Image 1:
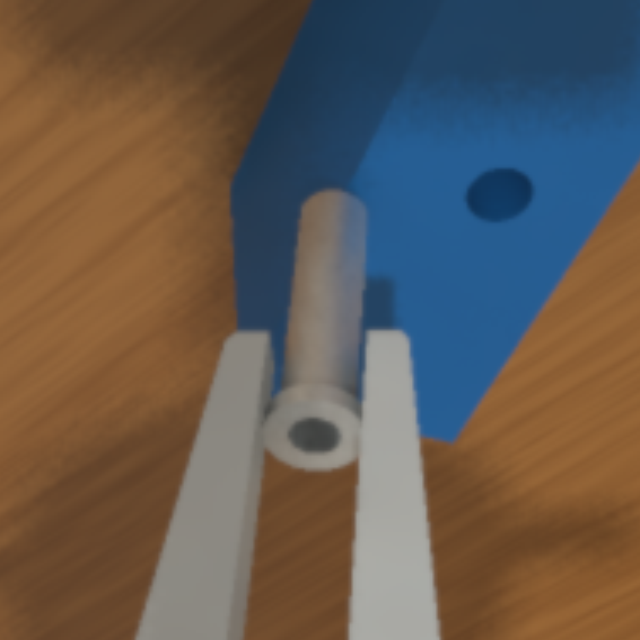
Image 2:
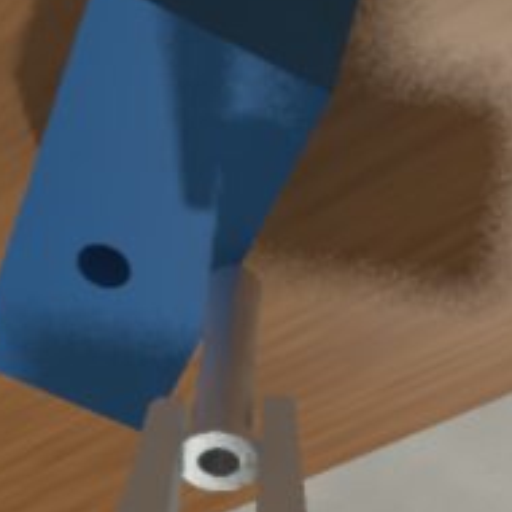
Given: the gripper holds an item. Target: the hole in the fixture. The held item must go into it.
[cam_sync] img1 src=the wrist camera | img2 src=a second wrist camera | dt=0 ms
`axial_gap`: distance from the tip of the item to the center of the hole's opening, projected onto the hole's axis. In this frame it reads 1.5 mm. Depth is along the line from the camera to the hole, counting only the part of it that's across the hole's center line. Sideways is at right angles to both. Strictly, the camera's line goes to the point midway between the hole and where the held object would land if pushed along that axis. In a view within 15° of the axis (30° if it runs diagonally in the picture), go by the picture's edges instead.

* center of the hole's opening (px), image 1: [499, 195]
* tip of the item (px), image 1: [334, 216]
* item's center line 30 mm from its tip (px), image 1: [315, 425]
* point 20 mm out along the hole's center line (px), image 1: [533, 320]
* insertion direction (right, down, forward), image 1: [-0.15, -0.70, 0.69]
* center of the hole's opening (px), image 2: [103, 266]
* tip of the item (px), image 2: [234, 287]
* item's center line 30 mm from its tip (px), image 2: [219, 453]
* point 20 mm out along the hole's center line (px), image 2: [57, 366]
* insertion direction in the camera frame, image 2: [0.12, -0.70, 0.70]
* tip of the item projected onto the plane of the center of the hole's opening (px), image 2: [237, 280]
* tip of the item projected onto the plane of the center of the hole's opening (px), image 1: [333, 207]
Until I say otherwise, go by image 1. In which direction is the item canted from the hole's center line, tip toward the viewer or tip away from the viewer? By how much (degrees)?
away, 1 degree
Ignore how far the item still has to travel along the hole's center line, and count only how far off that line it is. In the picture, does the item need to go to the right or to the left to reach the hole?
It needs to go to the right.
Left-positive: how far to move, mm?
-18 mm
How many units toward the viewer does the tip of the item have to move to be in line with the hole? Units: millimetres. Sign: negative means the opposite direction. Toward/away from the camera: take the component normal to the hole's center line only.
-3
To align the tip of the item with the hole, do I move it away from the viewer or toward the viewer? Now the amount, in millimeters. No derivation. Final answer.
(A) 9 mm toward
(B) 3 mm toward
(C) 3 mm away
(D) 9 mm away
C
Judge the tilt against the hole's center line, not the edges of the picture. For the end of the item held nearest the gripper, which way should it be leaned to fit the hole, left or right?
right
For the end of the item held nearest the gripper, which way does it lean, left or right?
left
